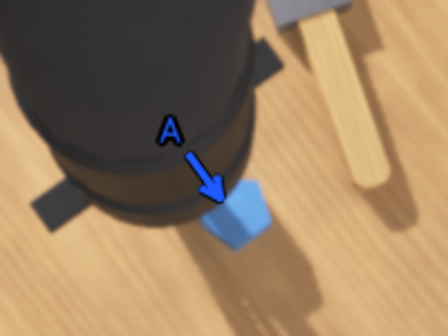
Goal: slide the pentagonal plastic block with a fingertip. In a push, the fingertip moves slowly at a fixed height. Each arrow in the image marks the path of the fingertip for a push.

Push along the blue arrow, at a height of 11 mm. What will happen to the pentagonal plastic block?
It slides along with almost no turn.

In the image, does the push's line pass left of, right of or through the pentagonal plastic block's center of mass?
Through it

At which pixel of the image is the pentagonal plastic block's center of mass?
(235, 213)

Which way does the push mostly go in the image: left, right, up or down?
down
